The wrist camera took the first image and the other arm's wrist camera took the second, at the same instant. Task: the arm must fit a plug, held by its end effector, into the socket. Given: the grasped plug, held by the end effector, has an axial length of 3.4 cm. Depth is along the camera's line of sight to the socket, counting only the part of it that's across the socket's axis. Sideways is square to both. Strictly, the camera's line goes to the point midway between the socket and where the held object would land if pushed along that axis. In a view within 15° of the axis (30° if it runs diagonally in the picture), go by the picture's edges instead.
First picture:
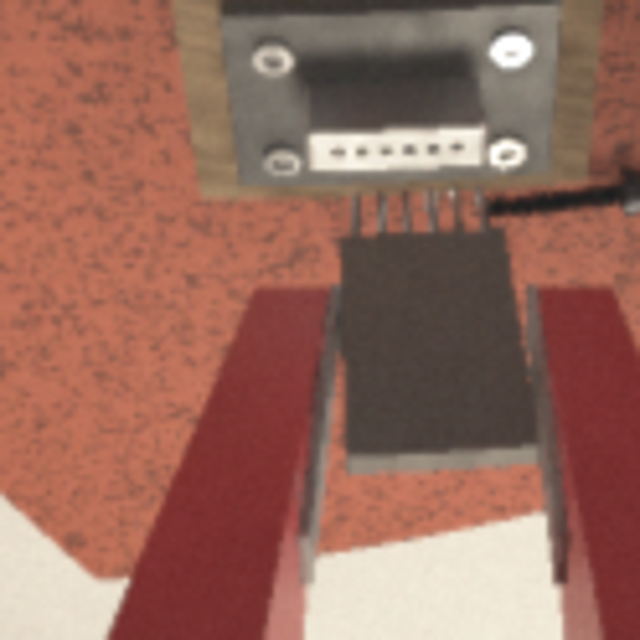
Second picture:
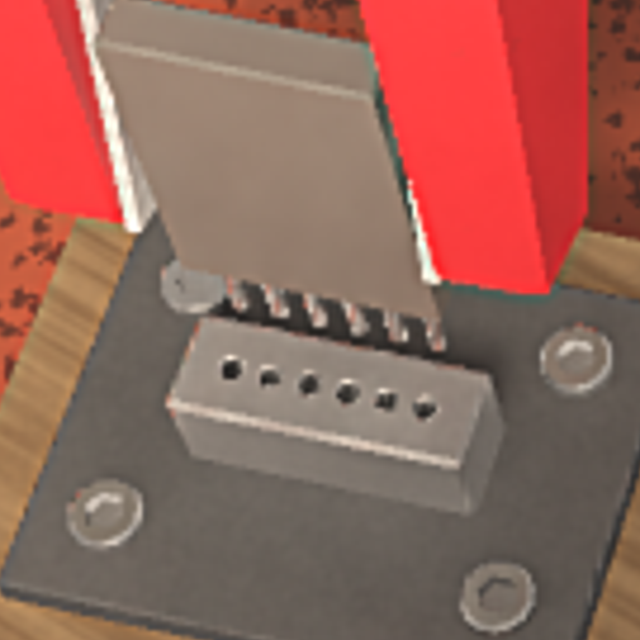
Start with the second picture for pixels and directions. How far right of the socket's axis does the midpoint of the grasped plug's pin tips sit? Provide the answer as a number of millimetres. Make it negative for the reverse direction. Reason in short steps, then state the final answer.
Tip at [339, 323], socket at [327, 388]
Gap along the axis ≈ 7.7 mm
Pushed straight in, it lands at [359, 375]
Its miss has a component of 33.8 px right
Scale that way ≈ 16.49 px/mm
Offset = 33.8 / 16.49 = 2.0 mm
Answer: 2.0
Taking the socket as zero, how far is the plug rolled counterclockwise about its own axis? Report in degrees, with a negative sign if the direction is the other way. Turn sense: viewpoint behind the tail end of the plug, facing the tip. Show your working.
Across its tip, its midline runs from [236, 301] to [444, 345]
Matched to the socket, that would run from [235, 302] to [444, 344]
So it's rolled about 0°
Answer: 0
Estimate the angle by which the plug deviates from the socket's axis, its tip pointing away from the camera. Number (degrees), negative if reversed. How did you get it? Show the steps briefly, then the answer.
Tip at [339, 323]
30 mm back along its center line: [254, 79]
If it were straight, that would be at [253, 92]
The difference has a component of 12.0 px farther from the camera
At about 15.47 px/mm, that's 12.0 / 15.47 = 0.8 mm
Its tail end leans asin(0.8 / 30) = 2° that way, so its tip points closer to the camera
Answer: -2
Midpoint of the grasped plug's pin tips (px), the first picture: [417, 193]
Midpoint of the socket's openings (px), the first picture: [397, 150]
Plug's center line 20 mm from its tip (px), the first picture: [431, 341]
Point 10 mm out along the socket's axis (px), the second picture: [301, 319]
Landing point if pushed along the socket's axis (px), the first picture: [412, 142]
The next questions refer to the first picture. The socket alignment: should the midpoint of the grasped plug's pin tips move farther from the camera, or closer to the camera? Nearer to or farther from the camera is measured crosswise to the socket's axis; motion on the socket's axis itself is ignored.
Farther
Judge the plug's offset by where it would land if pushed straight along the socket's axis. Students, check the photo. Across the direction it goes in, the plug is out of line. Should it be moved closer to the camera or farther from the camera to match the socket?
Farther
